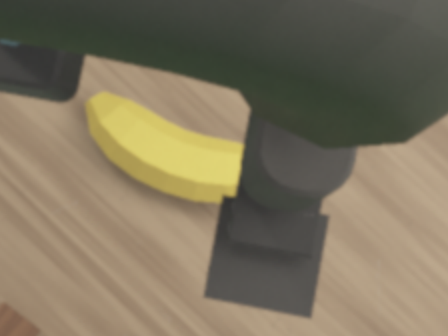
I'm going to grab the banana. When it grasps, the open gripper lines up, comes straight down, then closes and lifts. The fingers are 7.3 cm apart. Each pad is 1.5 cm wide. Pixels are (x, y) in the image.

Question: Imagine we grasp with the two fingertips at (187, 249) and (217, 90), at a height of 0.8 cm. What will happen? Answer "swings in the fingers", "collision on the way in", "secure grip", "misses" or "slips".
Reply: secure grip
